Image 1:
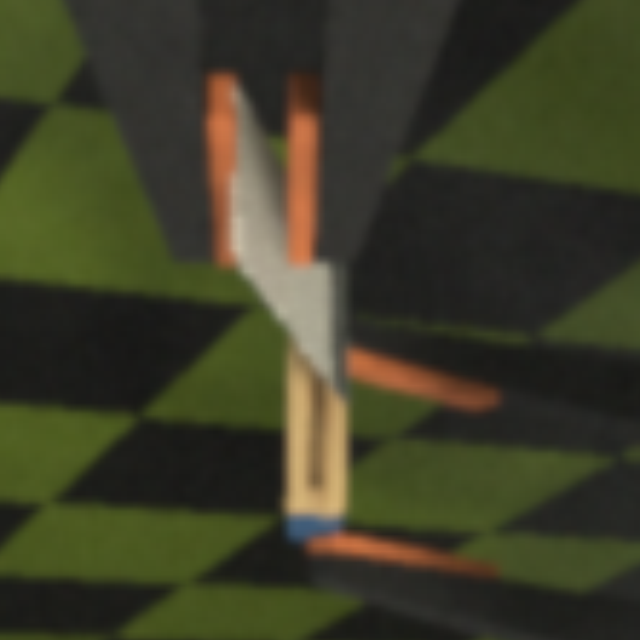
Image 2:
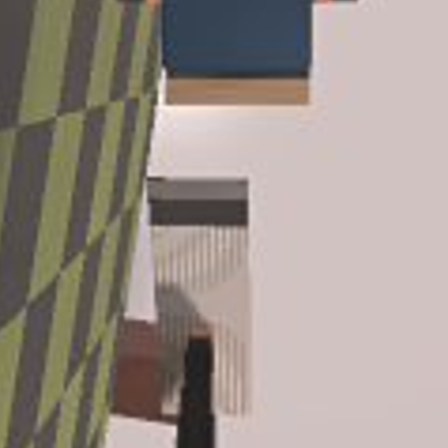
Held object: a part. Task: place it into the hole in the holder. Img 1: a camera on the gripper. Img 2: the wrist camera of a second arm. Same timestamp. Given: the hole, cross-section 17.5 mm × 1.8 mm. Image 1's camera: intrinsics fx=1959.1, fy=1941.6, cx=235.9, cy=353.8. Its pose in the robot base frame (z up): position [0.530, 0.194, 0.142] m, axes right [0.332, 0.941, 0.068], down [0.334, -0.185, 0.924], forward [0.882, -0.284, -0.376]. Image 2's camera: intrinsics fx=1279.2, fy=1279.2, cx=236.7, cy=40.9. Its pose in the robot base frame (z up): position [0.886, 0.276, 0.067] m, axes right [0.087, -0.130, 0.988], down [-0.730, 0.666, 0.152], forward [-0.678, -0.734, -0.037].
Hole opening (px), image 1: [317, 416]
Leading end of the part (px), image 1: [345, 337]
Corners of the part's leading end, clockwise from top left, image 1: [340, 271], [345, 271], [349, 404], [345, 404]
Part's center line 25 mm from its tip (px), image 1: [305, 276]
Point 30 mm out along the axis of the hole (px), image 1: [321, 352]
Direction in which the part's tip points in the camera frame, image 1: [0.22, 0.25, 0.94]
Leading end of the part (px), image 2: [197, 179]
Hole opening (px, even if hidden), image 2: [237, 97]
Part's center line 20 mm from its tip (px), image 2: [200, 268]
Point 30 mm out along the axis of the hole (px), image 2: [237, 257]
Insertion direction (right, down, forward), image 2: [0.00, -0.91, -0.42]
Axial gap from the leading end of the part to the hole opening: 13.2 mm
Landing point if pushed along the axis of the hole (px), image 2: [196, 105]
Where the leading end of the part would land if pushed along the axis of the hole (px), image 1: [341, 366]

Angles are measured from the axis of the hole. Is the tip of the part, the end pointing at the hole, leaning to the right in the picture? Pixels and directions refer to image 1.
Yes

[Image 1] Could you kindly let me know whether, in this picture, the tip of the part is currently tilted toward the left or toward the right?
The tip is tilted toward the right.

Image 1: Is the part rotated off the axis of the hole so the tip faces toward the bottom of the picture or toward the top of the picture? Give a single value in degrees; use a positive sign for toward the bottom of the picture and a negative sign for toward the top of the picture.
0

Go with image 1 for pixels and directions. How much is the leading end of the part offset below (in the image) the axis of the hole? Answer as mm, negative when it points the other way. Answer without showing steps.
-6.3

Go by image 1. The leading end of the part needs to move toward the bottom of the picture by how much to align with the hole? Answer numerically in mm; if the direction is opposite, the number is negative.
6.3
